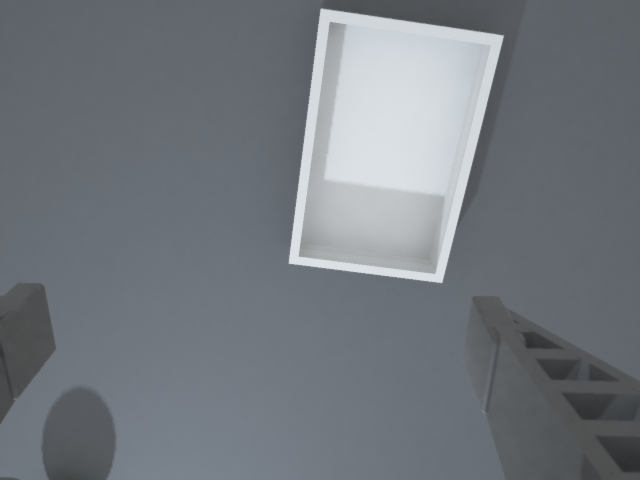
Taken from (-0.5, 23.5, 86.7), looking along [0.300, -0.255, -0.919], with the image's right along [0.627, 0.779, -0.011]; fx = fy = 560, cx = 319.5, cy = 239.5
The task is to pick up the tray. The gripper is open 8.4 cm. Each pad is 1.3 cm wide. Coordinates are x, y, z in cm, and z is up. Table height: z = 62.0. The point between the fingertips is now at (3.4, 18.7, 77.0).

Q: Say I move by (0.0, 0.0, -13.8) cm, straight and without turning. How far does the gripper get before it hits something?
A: All the way

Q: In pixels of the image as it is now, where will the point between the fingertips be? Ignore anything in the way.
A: (294, 152)

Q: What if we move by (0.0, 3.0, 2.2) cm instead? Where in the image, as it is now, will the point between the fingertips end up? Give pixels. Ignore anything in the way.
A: (389, 295)

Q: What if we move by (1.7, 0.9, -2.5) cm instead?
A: (343, 296)

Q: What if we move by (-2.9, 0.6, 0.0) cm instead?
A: (177, 198)

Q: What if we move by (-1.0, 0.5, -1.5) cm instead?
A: (251, 244)

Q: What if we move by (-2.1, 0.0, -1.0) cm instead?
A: (197, 227)

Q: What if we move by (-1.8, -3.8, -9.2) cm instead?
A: (176, 210)

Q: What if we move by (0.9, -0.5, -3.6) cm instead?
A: (280, 285)
